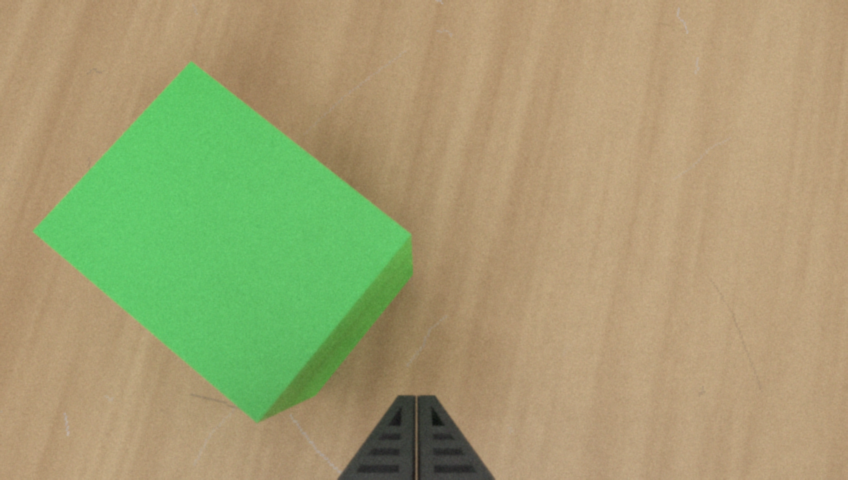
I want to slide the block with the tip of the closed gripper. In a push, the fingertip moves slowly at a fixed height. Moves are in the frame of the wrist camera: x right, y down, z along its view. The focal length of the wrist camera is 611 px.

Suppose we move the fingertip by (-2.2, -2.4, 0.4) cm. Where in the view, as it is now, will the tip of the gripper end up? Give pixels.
(328, 309)

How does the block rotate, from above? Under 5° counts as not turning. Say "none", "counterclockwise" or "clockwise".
none

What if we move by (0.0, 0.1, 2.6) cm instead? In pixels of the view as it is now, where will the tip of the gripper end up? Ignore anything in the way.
(417, 389)

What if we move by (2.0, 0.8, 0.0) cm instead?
(501, 441)
